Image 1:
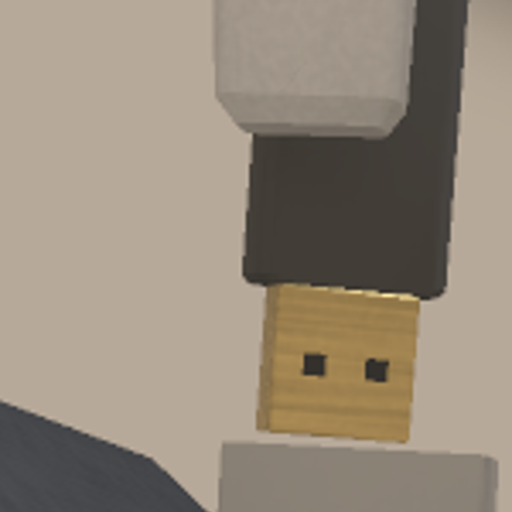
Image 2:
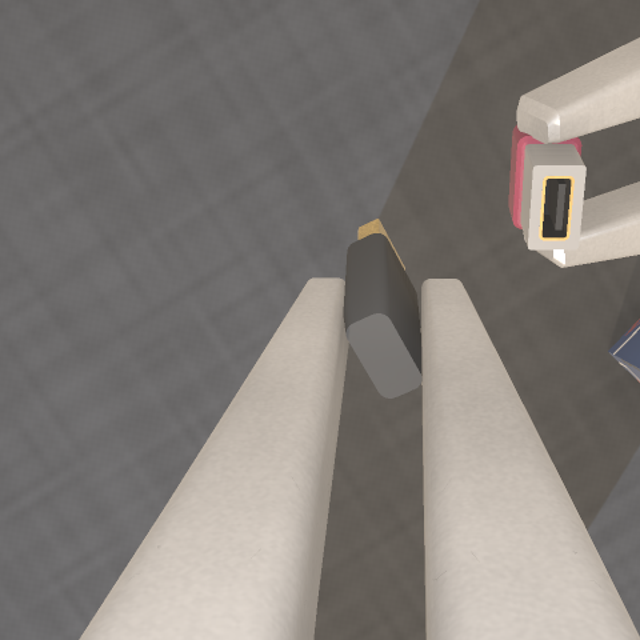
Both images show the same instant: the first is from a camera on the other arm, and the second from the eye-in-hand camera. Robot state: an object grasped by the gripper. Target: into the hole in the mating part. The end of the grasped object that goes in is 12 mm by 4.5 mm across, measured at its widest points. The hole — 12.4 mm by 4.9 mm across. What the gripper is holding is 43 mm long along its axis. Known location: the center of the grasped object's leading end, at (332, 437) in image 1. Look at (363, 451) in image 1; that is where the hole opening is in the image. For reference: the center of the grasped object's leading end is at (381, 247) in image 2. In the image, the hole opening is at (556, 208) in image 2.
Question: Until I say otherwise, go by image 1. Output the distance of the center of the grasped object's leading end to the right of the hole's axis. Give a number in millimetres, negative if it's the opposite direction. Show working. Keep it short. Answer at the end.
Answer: Tip at (332, 437), hole at (363, 451)
Gap along the axis ≈ 2.3 mm
Pushed straight in, it lands at (330, 465)
Its miss has a component of 31.5 px left
Scale that way ≈ 13.42 px/mm
Offset = 31.5 / 13.42 = 2.3 mm
=> -2.3

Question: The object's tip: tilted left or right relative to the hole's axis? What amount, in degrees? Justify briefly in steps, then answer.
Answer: Tip at (332, 437)
20 mm back along its center line: (350, 192)
If it were straight, that would be at (346, 193)
The difference has a component of 4.8 px right
At about 12.24 px/mm, that's 4.8 / 12.24 = 0.4 mm
Its tail end leans asin(0.4 / 20) = 1° that way, so its tip points left
=> Left, 1°

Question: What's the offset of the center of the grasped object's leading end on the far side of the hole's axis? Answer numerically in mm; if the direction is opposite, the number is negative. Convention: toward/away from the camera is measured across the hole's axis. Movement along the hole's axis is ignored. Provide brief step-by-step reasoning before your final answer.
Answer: Image 1: tip at (332, 437), hole at (363, 451)
Image 2: tip at (381, 247), hole at (556, 208)
Let g be the gap along the axis, d the offset away from image 1's camera, and s the offset to the right in image 1
s ≈ -2.3 mm
In image 1 it looks 1.0 mm out along the axis: 1.0 g - 0.04 d = 1.0
In image 2 it looks -34.1 mm across the axis (right is positive): -0.96 d + 0.27 s = -34.1
Solving: g = 2.4 mm, d = 34.9 mm
=> 34.9

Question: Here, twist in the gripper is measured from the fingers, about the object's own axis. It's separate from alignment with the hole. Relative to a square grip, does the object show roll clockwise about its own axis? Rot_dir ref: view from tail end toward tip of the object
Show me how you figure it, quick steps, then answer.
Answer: Across its tip, its midline runs from (261, 431) to (401, 443)
Square in the fingers, that would run from (260, 431) to (404, 443)
So it's rolled about 26° counterclockwise
=> No

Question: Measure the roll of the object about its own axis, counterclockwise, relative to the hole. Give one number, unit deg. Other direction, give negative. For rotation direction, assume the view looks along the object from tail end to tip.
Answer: 26

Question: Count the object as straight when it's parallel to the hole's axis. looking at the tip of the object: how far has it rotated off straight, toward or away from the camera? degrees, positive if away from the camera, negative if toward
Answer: +2°

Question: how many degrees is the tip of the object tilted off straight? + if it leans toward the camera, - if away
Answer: -2°

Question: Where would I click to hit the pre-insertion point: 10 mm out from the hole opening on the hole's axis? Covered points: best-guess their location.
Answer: (371, 302)

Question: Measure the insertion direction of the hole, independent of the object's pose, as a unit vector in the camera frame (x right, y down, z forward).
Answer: [-0.06, 1.00, 0.00]

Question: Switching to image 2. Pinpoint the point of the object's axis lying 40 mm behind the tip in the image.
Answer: (384, 346)

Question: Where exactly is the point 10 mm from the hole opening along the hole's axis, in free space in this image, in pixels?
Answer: (564, 228)

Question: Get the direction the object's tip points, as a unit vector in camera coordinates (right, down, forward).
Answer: [-0.01, -0.42, 0.91]

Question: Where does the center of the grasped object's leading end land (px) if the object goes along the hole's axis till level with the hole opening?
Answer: (382, 243)
